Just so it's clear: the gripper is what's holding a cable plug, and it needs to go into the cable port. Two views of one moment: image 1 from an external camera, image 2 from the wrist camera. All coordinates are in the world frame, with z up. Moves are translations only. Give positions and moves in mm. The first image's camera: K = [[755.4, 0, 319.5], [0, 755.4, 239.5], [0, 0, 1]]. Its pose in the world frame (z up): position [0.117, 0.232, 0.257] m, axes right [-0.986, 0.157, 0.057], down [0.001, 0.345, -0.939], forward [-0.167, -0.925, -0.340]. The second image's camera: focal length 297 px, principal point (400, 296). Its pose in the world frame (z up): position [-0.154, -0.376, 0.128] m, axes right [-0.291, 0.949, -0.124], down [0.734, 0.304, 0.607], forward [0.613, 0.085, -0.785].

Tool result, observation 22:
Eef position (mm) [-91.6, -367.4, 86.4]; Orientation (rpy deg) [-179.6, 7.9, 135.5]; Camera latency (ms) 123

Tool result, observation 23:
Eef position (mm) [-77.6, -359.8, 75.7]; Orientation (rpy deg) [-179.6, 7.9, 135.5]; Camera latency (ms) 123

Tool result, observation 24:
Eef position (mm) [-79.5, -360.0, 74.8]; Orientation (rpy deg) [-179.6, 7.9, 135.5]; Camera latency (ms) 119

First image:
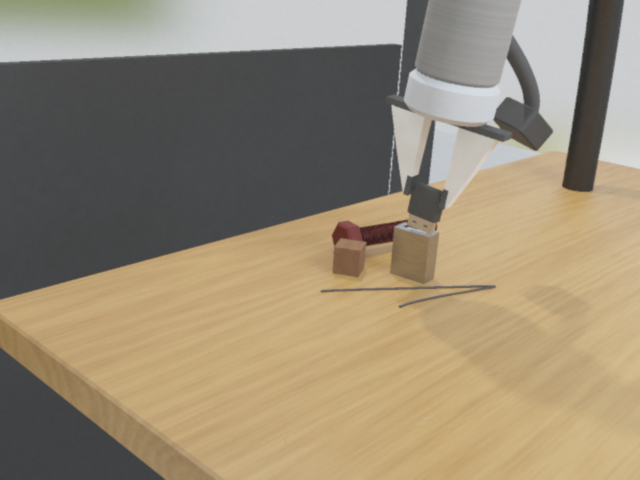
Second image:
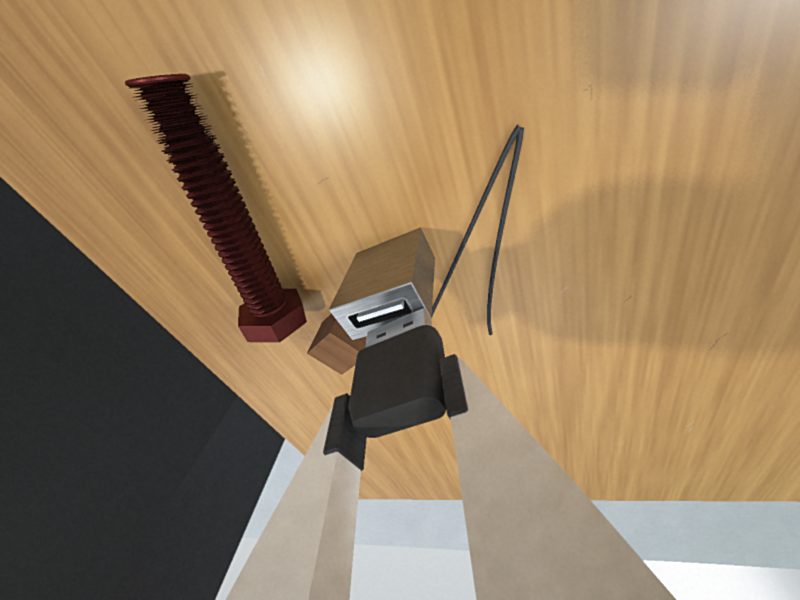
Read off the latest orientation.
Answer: [-179.6, 7.9, 135.5]
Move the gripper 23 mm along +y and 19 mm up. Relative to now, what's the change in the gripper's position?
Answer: [0.0, 23.0, 19.0]
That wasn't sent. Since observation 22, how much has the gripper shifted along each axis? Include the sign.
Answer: [12.1, 7.4, -11.6]
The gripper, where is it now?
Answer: [-79.5, -360.0, 74.8]
